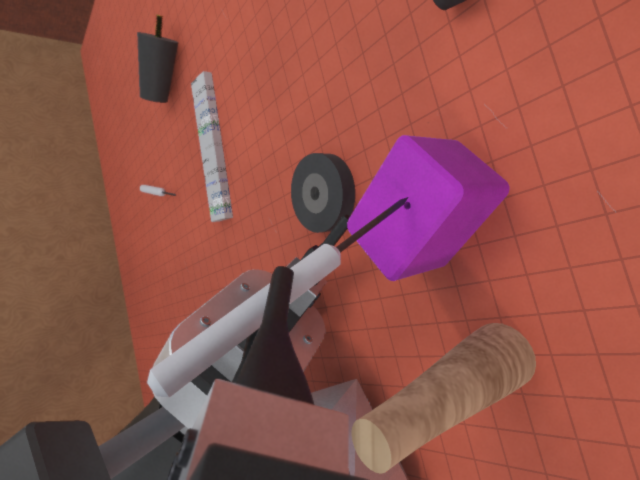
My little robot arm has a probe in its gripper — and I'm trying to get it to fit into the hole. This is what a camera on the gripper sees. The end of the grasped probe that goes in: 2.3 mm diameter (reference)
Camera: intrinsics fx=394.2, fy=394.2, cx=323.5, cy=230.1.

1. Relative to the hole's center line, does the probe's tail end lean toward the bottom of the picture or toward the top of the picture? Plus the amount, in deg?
Down, 25 deg
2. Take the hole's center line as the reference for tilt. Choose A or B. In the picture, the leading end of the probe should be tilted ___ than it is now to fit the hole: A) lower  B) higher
A
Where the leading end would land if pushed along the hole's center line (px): (410, 197)
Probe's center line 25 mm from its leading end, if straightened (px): (357, 201)
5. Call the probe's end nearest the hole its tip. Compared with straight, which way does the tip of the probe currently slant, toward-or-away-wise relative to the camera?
Toward the camera
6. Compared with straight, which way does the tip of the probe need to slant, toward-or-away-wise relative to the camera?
Away from the camera
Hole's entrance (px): (406, 205)
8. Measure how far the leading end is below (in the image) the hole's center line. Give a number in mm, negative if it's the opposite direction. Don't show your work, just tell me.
-2.8
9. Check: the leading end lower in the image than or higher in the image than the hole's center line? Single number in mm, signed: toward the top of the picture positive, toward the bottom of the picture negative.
2.8
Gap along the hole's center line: 1.5 mm
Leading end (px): (408, 197)
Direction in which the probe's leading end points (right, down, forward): [0.72, -0.51, 0.47]
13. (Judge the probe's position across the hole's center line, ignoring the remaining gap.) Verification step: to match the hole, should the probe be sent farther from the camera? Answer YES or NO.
YES
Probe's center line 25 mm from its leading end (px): (358, 234)
